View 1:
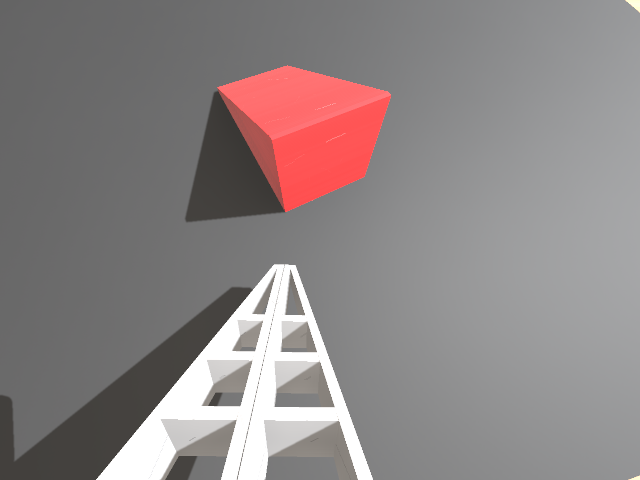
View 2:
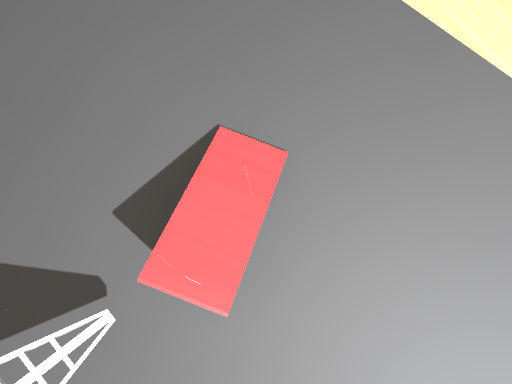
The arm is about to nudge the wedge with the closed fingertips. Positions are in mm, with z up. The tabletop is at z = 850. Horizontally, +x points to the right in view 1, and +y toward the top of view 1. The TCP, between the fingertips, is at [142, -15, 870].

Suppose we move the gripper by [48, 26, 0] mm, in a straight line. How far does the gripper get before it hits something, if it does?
All the way

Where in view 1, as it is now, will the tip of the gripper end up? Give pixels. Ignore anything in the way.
[403, 213]

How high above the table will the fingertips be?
20 mm
